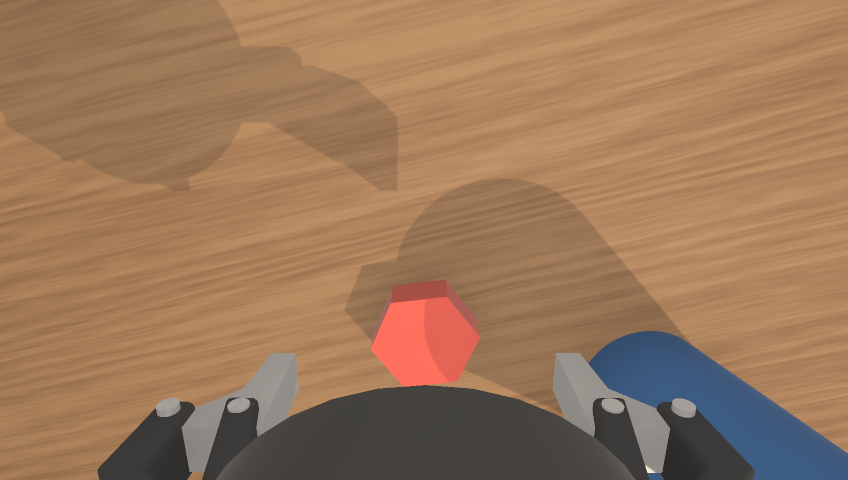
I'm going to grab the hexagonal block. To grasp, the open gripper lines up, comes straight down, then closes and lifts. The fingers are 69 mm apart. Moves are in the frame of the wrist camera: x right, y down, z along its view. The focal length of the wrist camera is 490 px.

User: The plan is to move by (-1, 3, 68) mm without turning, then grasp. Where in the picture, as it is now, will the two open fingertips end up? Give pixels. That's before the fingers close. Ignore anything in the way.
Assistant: (339, 335) and (508, 335)

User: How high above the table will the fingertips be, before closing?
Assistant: 9 mm

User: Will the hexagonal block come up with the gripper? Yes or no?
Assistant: Yes
